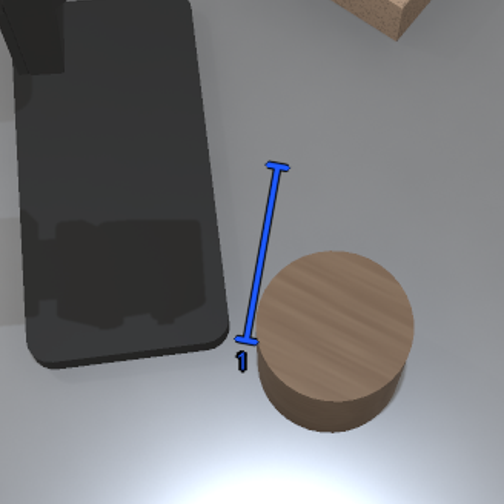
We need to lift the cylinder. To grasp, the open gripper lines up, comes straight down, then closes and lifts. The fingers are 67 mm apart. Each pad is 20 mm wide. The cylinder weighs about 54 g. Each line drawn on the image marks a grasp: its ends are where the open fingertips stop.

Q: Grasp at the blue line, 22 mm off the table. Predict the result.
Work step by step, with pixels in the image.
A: Open fingertips: (246, 340) and (277, 166)
Way in: a finger hits the cylinder at (255, 327).
Answer: A finger hits the cylinder on the way in.
